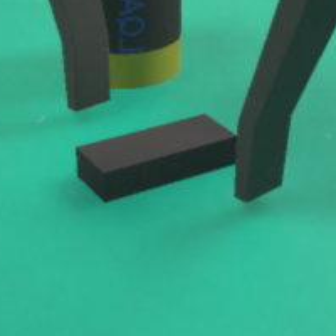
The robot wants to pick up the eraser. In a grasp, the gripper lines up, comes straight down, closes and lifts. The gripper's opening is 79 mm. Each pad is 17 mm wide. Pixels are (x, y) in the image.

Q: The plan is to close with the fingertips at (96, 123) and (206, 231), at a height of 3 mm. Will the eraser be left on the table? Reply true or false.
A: false
